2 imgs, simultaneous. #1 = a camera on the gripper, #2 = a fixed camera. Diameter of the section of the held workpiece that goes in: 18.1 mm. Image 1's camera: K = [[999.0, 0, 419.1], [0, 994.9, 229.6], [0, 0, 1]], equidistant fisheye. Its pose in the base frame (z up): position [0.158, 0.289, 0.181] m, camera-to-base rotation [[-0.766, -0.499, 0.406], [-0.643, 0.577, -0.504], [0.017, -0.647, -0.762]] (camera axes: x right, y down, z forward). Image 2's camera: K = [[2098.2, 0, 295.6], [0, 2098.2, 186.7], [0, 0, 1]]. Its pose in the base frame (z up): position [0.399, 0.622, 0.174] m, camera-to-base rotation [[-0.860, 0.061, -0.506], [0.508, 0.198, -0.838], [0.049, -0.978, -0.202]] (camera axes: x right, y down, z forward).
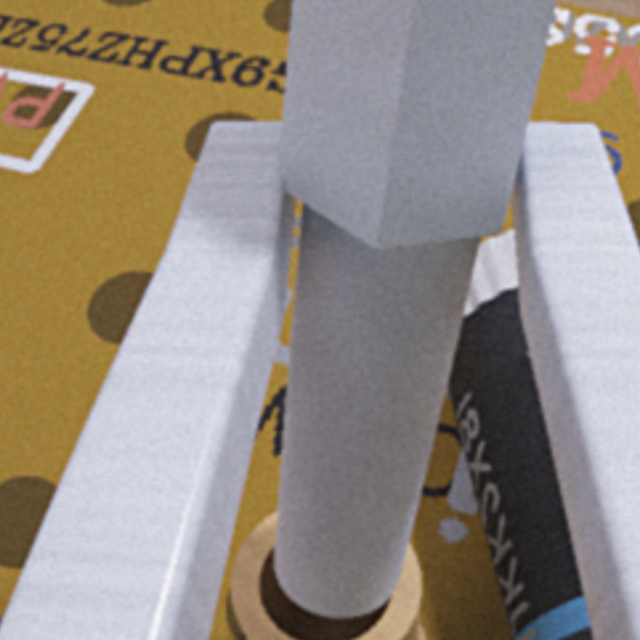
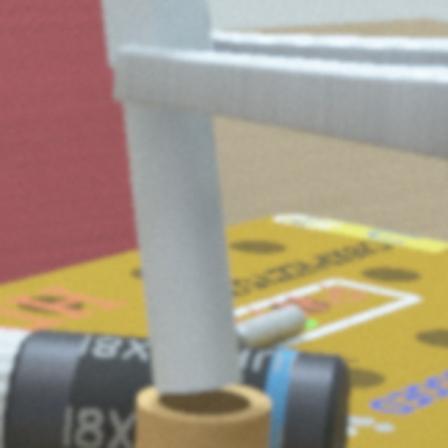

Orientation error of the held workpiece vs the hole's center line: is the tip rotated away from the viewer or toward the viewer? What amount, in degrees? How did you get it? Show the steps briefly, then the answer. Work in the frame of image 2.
If it were straight, the held workpiece would be seen about 73° from end-on
It's seen about 84° from end-on
Its back end leans 84 - 73 = 11° away from the viewer, so its tip points toward the viewer
Final answer: 11 degrees toward
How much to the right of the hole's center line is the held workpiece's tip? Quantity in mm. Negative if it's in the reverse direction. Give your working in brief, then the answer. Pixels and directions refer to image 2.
Tip at (198, 386), hole at (204, 401)
Gap along the axis ≈ 2.4 mm
Pushed straight in, it lands at (198, 397)
Its miss has a component of 6.6 px to the left
Scale that way ≈ 4.84 px/mm
Offset = 6.6 / 4.84 = 1.4 mm
Final answer: -1.4
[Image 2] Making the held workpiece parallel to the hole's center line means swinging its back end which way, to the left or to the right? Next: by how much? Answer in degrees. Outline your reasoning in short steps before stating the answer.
Tip at (198, 386)
50 mm back along its center line: (172, 146)
If it were straight, that would be at (208, 149)
The difference has a component of 37.1 px to the left
At about 4.89 px/mm, that's 37.1 / 4.89 = 7.6 mm
Its back end leans asin(7.6 / 50) = 9° that way, so its tip points to the right
Final answer: 9 degrees right
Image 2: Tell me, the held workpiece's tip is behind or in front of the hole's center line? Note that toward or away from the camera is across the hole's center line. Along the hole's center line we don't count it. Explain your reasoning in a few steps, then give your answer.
Image 2: tip at (198, 386), hole at (204, 401)
Image 1: tip at (337, 564), hole at (325, 583)
Let g be the gap along the axis, d the offset away from image 2's camera, and s the offset to the right in image 2
s ≈ -1.4 mm
In image 2 it looks 3.0 mm out along the axis: 0.95 g + 0.3 d = 3.0
In image 1 it looks 2.3 mm across the axis (right is positive): 0.99 d + 0.15 s = 2.3
Solving: g = 2.4 mm, d = 2.5 mm
Final answer: behind
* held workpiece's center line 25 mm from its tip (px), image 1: (354, 455)
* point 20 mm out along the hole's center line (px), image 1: (315, 530)
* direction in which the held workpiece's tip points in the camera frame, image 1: [-0.14, 0.79, 0.60]
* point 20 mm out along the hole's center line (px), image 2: (208, 307)
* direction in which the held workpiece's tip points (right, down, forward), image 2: [0.11, 0.99, 0.01]
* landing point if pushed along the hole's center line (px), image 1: (338, 570)
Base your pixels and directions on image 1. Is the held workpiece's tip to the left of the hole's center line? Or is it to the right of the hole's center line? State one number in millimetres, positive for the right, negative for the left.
2.2
